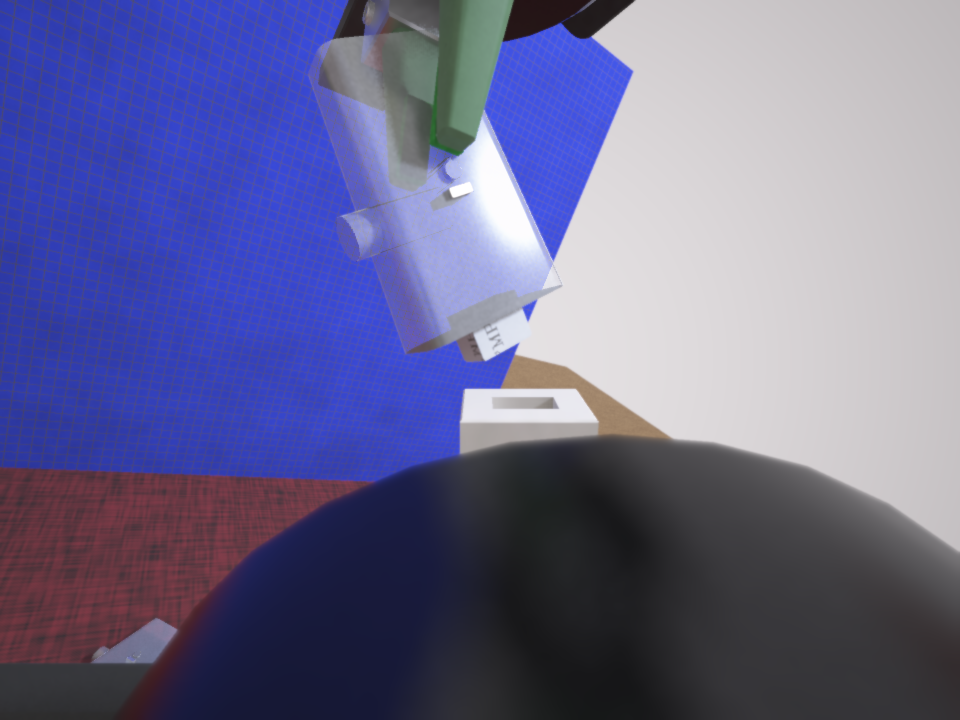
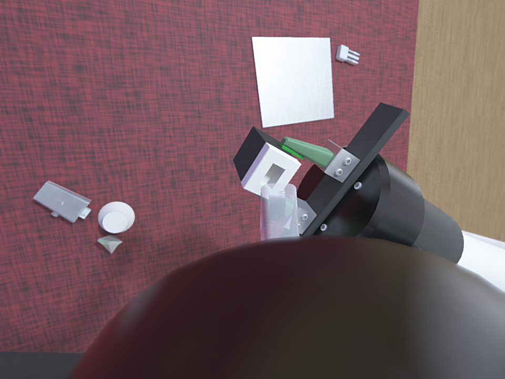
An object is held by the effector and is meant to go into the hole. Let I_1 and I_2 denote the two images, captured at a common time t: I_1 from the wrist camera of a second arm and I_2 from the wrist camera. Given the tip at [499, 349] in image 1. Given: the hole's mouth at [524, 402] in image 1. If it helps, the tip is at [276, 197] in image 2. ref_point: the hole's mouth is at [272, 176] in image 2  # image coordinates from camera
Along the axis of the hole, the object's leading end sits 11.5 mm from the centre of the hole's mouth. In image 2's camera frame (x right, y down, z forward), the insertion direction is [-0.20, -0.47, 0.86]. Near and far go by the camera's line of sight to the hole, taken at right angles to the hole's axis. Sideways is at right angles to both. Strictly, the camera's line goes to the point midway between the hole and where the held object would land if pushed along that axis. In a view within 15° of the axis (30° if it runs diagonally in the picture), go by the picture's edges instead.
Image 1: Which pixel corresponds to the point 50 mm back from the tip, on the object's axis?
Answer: [392, 84]
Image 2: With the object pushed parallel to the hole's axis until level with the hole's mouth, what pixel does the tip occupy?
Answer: [269, 186]
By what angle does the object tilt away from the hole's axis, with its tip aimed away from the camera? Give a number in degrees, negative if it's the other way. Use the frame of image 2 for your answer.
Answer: -10.2
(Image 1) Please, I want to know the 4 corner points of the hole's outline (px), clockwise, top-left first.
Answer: [491, 396], [553, 396], [559, 409], [492, 409]
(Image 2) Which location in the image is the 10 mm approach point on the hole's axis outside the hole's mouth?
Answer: [278, 185]
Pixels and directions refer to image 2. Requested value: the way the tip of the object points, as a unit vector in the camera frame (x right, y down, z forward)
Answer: [0.02, -0.73, 0.68]
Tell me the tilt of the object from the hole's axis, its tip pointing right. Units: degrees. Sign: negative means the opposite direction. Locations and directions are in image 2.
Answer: +19.5
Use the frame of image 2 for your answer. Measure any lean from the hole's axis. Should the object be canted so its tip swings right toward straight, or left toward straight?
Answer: Left
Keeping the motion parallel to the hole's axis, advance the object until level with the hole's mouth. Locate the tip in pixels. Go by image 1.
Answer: [498, 405]
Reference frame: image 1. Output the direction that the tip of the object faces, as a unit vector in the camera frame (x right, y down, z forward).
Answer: [0.37, 0.91, 0.19]
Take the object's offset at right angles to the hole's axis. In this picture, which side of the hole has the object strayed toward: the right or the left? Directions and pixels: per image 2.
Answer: It has strayed toward the left.
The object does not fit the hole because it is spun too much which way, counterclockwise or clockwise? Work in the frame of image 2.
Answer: counterclockwise
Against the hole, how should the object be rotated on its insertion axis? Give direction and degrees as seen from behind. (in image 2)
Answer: Clockwise 34.3°
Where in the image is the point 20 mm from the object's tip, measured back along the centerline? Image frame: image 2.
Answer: [278, 232]
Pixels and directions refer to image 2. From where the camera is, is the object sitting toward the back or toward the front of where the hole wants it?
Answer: back
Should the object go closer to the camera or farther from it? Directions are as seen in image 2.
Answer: Closer
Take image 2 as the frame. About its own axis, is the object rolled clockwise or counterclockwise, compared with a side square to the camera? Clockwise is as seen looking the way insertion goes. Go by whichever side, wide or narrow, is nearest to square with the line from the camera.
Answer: Clockwise
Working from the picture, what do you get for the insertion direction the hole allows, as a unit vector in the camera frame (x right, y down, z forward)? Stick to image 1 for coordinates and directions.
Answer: [0.00, 0.97, 0.23]
